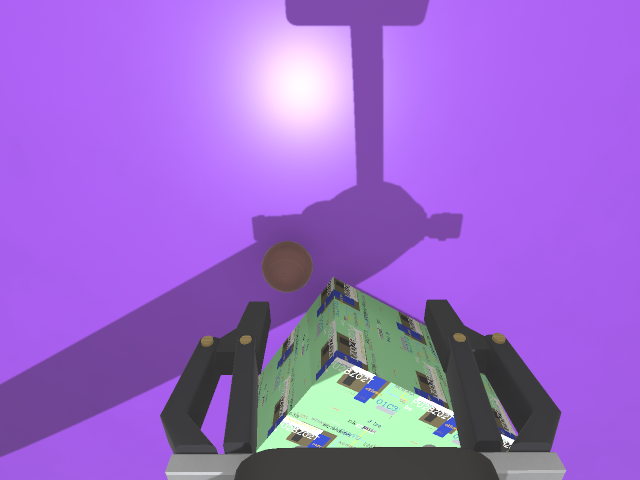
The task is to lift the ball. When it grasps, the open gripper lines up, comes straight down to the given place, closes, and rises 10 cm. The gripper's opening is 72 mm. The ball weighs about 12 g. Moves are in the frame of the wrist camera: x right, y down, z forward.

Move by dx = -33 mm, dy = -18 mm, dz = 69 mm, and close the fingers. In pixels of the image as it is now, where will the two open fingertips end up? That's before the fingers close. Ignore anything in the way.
(234, 264) and (344, 263)

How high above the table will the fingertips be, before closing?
17 mm

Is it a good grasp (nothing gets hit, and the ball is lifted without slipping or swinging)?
Yes
